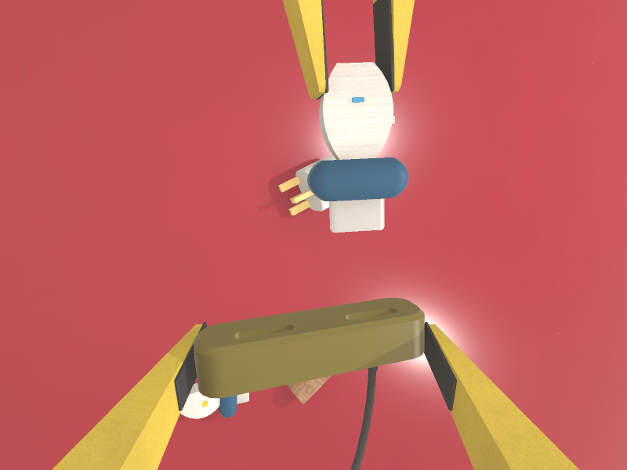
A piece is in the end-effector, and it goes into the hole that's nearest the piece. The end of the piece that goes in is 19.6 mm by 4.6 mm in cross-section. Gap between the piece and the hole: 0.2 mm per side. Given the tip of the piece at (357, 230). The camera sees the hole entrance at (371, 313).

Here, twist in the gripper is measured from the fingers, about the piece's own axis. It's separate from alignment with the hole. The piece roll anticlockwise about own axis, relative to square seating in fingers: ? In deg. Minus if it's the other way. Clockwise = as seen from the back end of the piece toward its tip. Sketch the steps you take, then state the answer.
Across its tip, its midline runs from (332, 231) to (382, 228)
Square in the fingers, that would run from (333, 232) to (380, 227)
So it's rolled about 12° clockwise
Final answer: -12
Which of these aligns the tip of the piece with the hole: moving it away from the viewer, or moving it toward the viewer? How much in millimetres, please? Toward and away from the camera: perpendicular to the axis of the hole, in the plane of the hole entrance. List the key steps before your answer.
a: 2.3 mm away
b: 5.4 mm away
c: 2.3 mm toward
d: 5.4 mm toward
Tip at (357, 230), hole at (371, 313)
Gap along the axis ≈ 29.6 mm
Pushed straight in, it lands at (359, 308)
Its miss has a component of 5.6 px away from the viewer
Scale that way ≈ 1.04 px/mm
Offset = 5.6 / 1.04 = 5.4 mm
Final answer: d
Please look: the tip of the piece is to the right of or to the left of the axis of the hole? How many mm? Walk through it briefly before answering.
Tip at (357, 230), hole at (371, 313)
Gap along the axis ≈ 29.6 mm
Pushed straight in, it lands at (359, 308)
Its miss has a component of 12.1 px to the left
Scale that way ≈ 2.75 px/mm
Offset = 12.1 / 2.75 = 4.4 mm
Final answer: 4.4 mm left
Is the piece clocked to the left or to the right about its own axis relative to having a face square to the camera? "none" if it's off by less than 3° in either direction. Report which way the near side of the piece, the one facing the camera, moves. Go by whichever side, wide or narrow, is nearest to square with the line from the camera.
right
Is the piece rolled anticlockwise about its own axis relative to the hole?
no
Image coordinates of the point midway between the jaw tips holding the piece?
(354, 95)
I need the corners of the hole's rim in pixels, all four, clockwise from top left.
(343, 315), (393, 307), (399, 312), (348, 320)
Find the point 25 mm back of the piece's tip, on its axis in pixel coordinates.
(355, 159)
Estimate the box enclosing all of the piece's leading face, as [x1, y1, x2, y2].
[331, 227, 384, 232]
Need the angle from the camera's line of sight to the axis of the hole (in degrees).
67
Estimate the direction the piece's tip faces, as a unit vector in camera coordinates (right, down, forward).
[0.05, 0.98, 0.19]
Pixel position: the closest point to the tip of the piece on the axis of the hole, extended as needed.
(370, 232)
